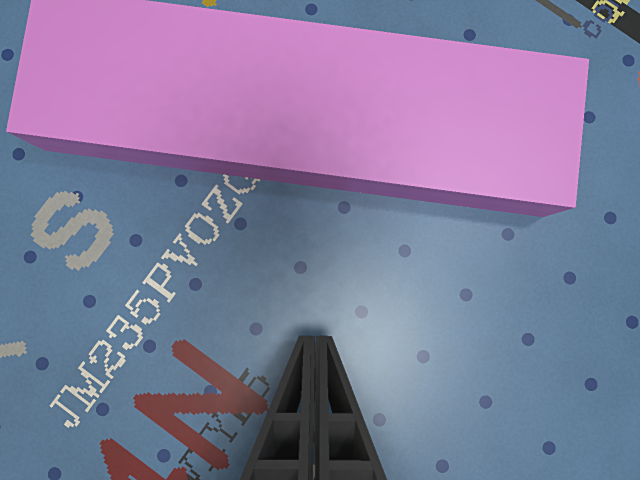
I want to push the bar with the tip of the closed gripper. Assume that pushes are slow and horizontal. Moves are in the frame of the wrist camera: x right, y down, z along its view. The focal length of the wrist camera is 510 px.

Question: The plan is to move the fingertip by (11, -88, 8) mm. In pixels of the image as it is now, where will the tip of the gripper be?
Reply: (358, 14)

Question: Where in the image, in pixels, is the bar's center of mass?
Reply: (301, 107)

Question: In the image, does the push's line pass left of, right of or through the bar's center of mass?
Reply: Right of it

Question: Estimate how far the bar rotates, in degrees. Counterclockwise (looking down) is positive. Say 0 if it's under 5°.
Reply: 40
